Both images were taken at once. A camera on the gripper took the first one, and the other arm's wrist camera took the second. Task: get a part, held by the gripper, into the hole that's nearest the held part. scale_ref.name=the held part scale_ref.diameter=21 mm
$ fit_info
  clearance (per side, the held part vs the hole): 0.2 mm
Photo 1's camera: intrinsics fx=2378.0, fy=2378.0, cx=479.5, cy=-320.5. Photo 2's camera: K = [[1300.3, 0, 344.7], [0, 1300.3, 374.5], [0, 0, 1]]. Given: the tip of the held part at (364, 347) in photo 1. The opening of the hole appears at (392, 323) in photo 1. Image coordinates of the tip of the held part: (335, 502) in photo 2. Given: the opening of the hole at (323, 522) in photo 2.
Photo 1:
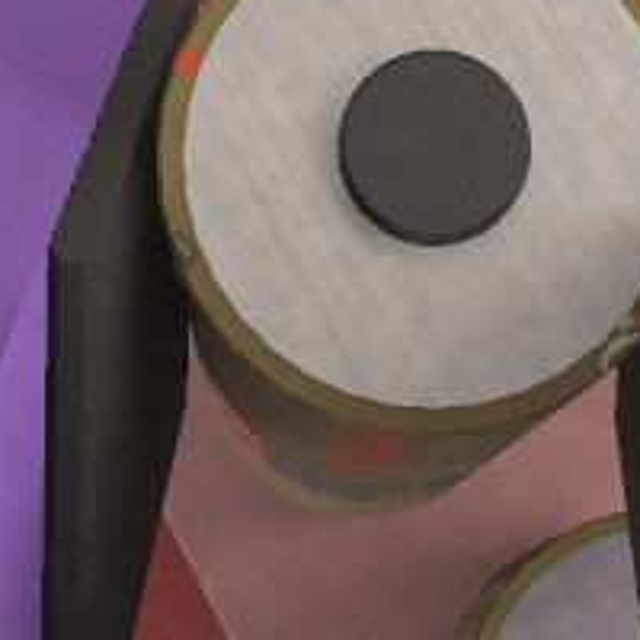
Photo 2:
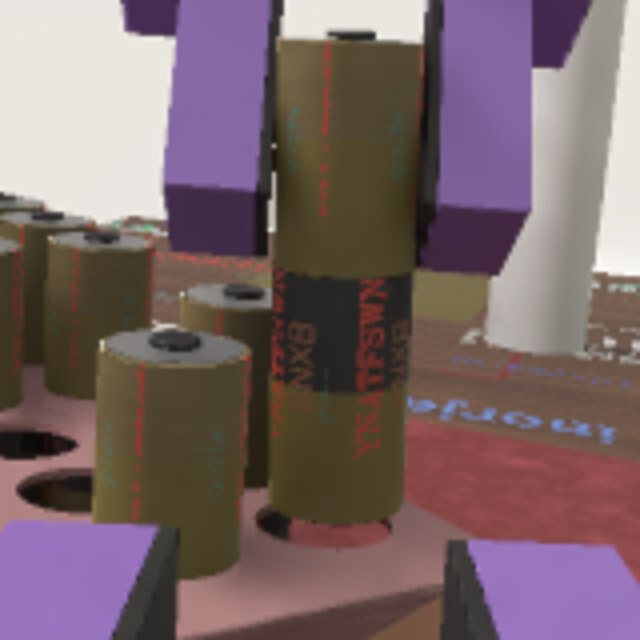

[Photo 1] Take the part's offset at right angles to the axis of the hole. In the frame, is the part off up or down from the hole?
down

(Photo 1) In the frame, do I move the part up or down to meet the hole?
up

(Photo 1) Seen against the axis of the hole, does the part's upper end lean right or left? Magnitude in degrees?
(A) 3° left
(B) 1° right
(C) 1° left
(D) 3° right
D

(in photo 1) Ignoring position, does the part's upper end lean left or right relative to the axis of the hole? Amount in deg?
3° right
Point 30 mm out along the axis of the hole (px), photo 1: (393, 258)
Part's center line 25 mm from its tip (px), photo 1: (381, 298)
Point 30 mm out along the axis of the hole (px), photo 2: (338, 334)
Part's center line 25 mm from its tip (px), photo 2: (340, 346)
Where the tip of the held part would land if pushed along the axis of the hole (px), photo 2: (334, 518)
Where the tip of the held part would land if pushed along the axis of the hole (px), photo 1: (364, 351)

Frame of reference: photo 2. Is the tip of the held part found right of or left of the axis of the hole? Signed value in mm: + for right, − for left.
+1.6

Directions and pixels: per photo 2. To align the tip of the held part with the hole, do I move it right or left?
Left
